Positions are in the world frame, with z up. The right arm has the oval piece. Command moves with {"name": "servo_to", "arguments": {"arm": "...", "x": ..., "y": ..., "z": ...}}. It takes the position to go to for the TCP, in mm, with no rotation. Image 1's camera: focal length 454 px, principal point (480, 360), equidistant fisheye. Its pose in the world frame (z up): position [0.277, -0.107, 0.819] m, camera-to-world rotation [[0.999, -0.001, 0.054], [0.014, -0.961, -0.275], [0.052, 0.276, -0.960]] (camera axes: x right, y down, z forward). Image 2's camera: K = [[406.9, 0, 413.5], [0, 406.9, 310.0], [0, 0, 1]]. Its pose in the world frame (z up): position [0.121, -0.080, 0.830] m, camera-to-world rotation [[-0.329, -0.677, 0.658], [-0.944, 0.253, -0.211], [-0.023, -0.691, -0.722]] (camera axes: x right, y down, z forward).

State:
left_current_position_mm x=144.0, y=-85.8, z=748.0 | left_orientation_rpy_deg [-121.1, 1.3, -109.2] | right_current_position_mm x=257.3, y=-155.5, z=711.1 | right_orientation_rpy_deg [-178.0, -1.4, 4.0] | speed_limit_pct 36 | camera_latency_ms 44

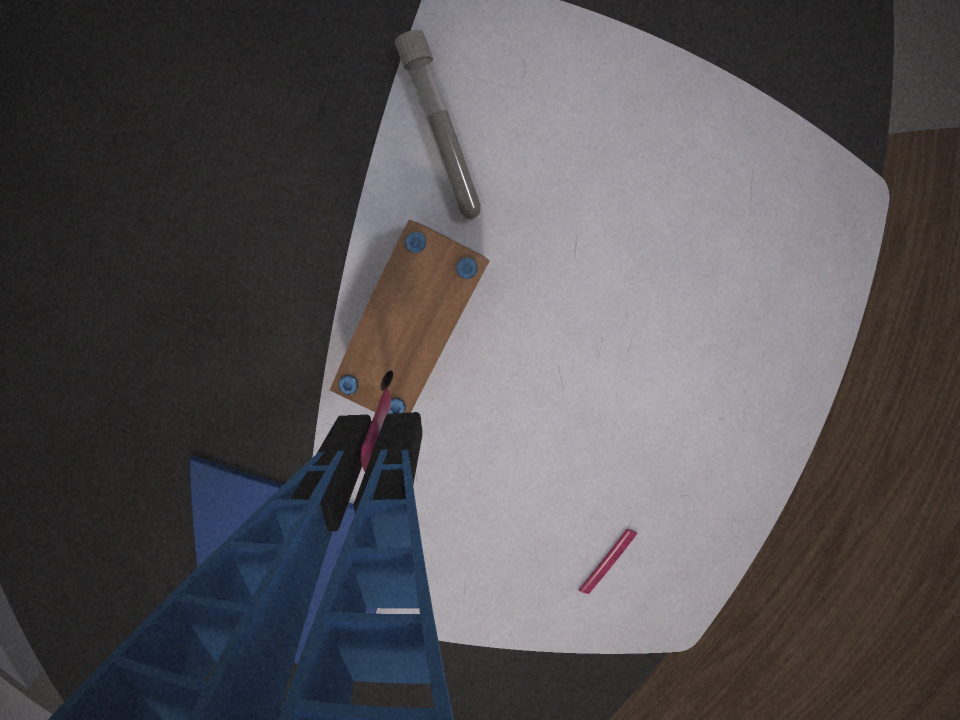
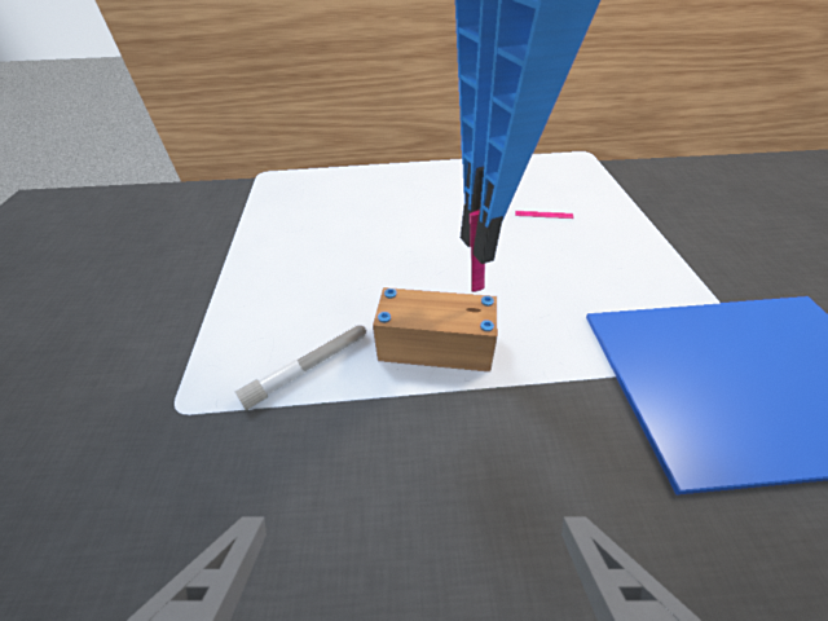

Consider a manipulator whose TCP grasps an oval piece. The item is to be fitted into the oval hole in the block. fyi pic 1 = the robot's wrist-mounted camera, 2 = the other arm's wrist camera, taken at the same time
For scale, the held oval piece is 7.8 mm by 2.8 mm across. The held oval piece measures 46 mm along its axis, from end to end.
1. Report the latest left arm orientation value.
[-121.1, 1.3, -109.2]
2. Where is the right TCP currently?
x=257.3, y=-155.5, z=711.1
